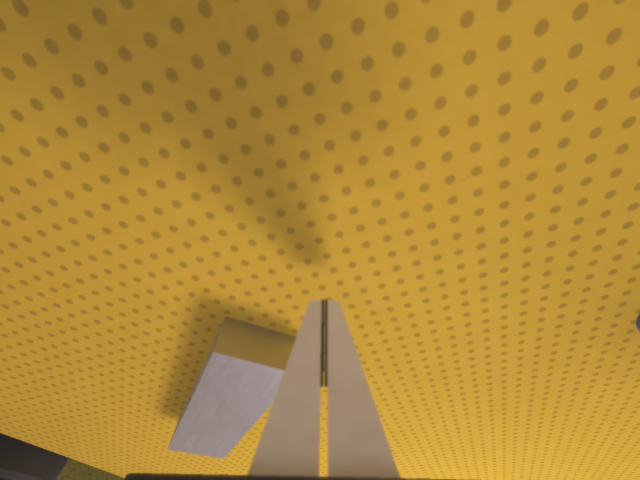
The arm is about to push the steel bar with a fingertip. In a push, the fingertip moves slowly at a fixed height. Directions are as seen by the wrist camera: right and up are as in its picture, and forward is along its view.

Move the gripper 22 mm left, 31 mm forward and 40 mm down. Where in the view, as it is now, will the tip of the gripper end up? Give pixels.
[280, 370]

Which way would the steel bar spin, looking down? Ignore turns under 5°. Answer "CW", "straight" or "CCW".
straight

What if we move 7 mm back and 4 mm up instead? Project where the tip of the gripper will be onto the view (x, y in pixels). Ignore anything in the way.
[324, 298]

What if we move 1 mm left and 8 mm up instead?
[322, 283]

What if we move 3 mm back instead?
[324, 307]

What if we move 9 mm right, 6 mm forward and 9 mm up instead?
[345, 278]
